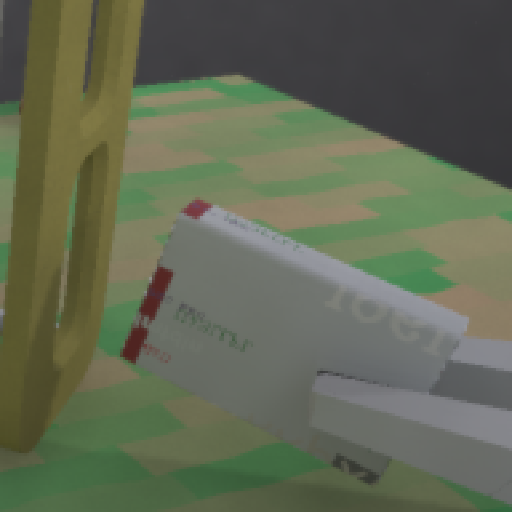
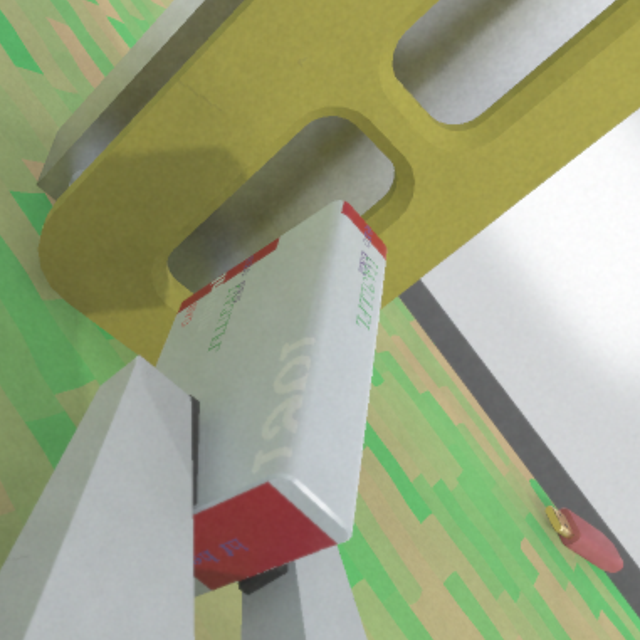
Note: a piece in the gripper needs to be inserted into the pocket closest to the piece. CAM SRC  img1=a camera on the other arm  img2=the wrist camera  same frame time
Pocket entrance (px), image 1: (81, 258)
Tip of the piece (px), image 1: (156, 278)
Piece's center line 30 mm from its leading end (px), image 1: (336, 364)
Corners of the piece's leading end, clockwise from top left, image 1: (178, 211), (198, 195), (137, 339), (116, 359)
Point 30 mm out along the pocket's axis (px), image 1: (265, 299)
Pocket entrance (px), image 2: (278, 234)
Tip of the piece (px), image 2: (278, 279)
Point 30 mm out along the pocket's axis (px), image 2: (293, 362)
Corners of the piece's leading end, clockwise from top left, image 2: (176, 304), (342, 194), (392, 251), (224, 350)
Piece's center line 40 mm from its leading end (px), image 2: (208, 529)
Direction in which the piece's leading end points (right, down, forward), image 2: [0.21, -0.65, 0.73]
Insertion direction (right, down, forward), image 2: [0.00, -0.59, 0.81]
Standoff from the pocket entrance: 13.1 mm
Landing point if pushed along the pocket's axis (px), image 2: (273, 230)
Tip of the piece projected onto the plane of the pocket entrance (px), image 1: (79, 261)

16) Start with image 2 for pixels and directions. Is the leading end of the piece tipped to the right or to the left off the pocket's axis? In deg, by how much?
Right, 13 deg

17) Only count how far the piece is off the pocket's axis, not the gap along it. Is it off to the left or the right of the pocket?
left

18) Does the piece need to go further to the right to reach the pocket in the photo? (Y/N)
Y

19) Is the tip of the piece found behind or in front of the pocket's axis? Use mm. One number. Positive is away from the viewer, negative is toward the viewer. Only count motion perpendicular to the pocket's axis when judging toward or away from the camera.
-0.7

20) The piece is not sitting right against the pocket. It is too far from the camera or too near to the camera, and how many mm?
Too near to the camera, by 0.7 mm.

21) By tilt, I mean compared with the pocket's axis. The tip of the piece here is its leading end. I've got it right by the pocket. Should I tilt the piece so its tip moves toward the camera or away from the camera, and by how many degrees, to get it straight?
Tip away from the camera, 3°

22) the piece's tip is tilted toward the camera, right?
yes

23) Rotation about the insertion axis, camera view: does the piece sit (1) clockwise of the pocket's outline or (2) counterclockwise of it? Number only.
1

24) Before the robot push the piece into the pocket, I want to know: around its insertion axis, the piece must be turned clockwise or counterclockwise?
Counterclockwise

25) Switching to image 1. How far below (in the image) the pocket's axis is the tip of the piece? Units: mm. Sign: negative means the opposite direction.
+0.5

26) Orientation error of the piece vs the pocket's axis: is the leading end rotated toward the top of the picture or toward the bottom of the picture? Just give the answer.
Up
